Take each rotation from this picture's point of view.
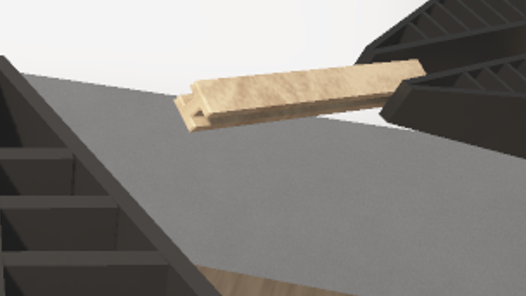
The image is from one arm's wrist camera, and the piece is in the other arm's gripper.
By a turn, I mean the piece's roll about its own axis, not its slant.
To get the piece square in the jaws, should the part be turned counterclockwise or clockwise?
Counterclockwise
